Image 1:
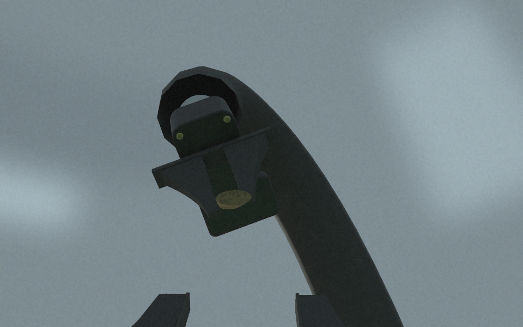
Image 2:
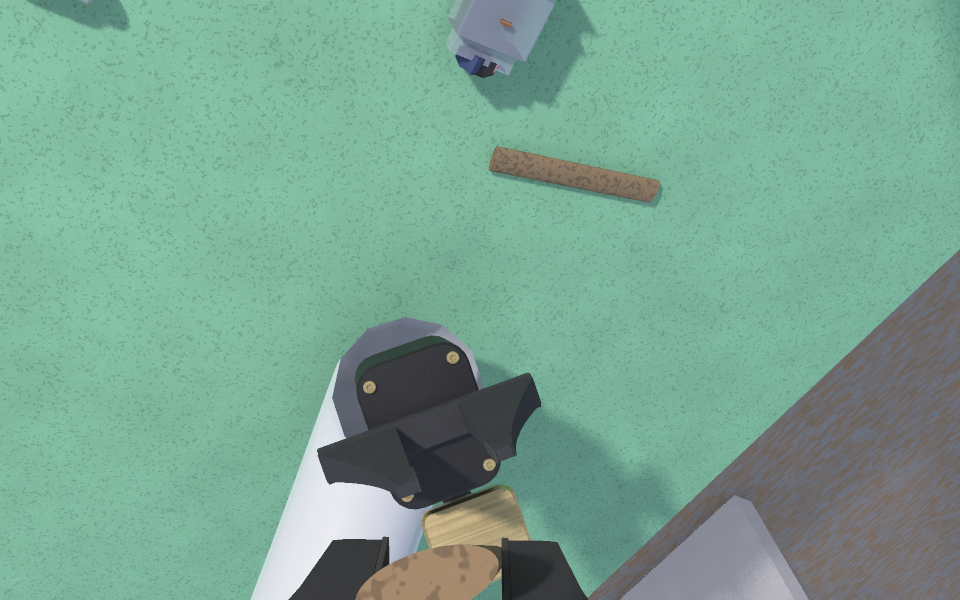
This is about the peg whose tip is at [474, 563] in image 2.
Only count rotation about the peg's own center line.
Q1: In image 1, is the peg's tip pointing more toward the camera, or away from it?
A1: toward
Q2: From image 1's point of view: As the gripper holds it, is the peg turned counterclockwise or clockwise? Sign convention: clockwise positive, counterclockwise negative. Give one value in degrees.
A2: 18
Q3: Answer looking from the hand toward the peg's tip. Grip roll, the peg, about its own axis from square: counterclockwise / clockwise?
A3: counterclockwise
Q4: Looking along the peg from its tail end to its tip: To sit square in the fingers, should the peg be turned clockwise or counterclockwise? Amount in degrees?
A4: 18° clockwise
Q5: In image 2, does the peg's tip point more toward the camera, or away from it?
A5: away
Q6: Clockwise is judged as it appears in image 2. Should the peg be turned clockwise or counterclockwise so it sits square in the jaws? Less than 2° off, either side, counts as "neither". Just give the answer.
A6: clockwise
